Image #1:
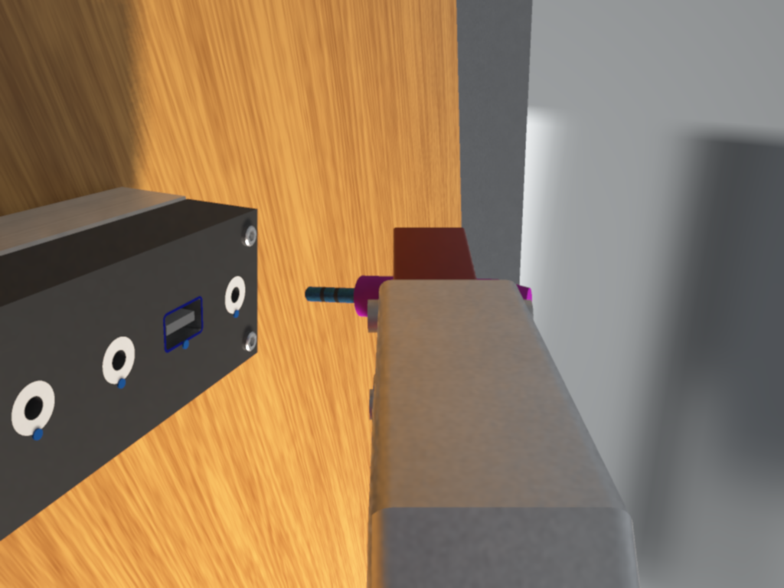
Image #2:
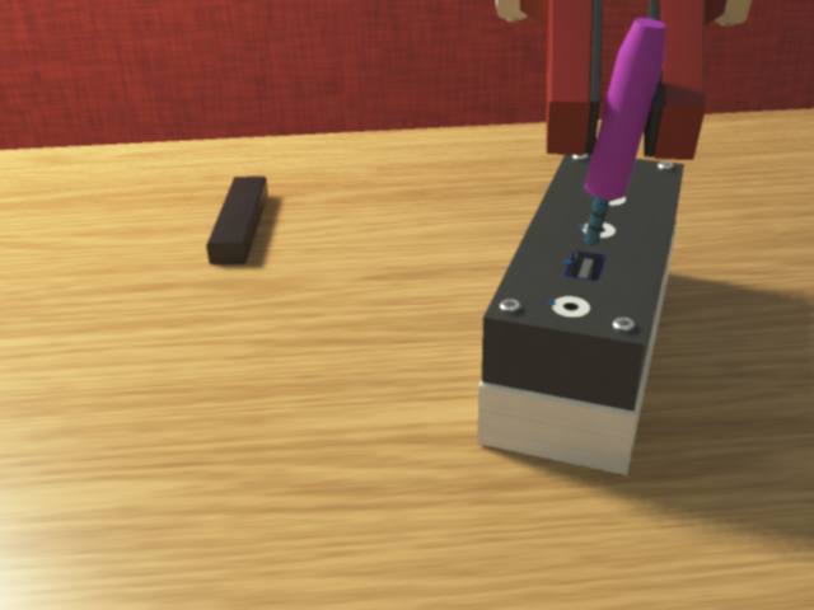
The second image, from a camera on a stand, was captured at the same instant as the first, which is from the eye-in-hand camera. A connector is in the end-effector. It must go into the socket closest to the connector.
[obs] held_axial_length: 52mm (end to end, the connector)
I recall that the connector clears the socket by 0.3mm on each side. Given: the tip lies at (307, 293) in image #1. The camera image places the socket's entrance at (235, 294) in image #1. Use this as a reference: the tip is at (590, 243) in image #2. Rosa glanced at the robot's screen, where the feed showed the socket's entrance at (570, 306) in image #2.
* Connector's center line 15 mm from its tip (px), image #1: (366, 296)
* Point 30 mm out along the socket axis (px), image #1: (349, 316)
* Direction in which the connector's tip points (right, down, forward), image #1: [-0.93, -0.03, 0.36]
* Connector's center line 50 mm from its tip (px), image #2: (647, 32)
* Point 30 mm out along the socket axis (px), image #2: (580, 197)
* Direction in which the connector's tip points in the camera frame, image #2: [-0.12, 0.82, 0.56]
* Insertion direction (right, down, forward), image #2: [0.02, 0.84, 0.54]
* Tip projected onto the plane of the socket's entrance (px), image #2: (584, 310)
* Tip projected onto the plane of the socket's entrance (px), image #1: (236, 281)

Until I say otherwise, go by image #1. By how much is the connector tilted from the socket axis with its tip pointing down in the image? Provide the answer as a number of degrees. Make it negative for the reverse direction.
7

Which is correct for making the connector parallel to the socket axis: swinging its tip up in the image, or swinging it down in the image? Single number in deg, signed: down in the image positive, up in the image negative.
-7

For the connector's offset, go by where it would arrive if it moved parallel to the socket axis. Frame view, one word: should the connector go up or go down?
down

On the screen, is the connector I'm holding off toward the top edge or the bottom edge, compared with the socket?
top

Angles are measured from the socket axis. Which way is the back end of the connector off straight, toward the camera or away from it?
Toward the camera, by 4°.

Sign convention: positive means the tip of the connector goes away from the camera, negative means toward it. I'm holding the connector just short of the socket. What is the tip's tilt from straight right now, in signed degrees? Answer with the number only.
4

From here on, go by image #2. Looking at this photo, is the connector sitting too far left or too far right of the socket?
It's sitting too far right.
